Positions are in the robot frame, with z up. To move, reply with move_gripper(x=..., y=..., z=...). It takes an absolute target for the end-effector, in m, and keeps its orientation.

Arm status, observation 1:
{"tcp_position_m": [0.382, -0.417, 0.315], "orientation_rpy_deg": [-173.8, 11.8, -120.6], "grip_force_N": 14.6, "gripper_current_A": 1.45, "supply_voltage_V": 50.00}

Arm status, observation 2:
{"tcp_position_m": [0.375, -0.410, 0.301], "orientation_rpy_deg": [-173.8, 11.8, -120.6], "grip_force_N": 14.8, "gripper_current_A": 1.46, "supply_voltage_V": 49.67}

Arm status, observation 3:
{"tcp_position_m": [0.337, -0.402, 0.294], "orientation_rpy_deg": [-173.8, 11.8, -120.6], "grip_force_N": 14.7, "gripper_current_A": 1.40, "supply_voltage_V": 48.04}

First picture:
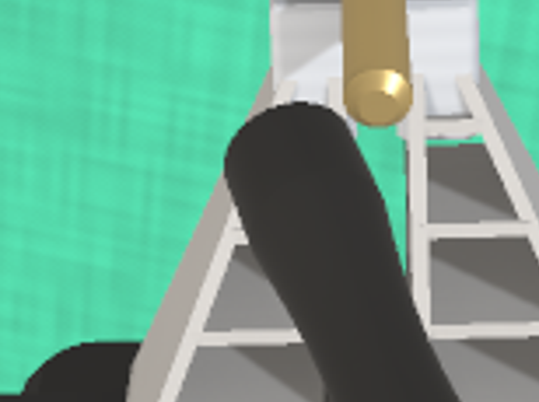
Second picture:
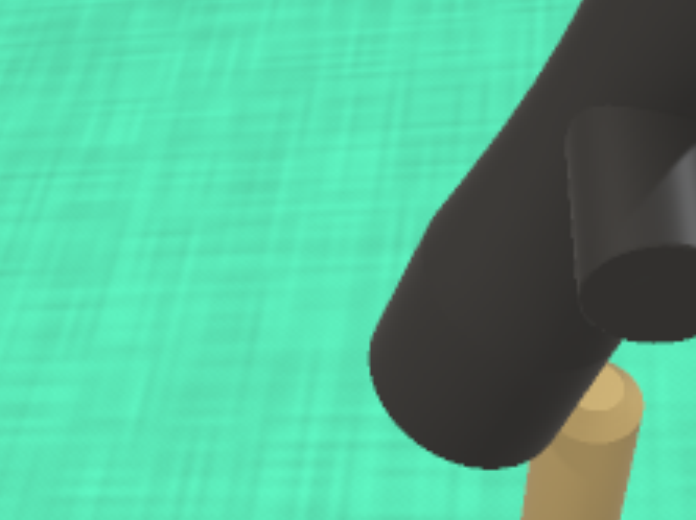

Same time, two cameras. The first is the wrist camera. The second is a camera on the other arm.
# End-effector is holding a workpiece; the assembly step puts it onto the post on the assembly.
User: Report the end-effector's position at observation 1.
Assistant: [0.382, -0.417, 0.315]
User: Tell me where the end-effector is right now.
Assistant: [0.337, -0.402, 0.294]
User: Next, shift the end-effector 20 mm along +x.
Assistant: move_gripper(x=0.357, y=-0.402, z=0.294)
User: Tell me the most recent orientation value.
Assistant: [-173.8, 11.8, -120.6]
